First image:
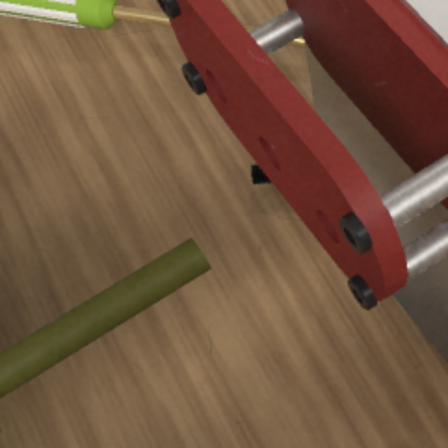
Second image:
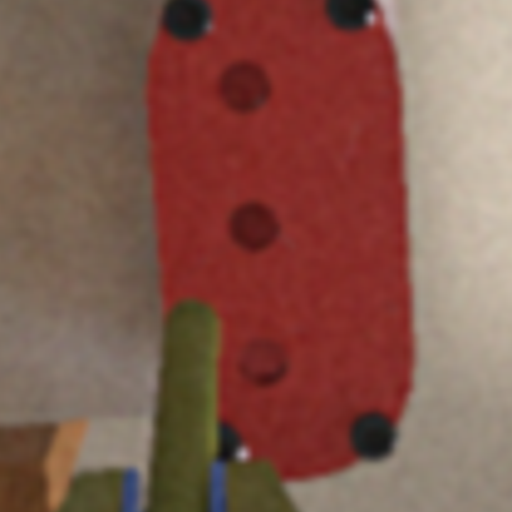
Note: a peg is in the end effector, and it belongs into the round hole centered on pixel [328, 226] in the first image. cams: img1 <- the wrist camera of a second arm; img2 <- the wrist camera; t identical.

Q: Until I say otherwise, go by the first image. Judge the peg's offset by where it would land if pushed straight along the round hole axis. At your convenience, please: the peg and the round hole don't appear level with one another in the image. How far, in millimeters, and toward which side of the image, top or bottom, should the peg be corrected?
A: Toward the bottom, 7 mm
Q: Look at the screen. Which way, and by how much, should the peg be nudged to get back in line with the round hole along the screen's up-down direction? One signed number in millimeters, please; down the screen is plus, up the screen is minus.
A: +7 mm
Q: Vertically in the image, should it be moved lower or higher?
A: Lower
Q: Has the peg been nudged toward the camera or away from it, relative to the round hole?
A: Away from it
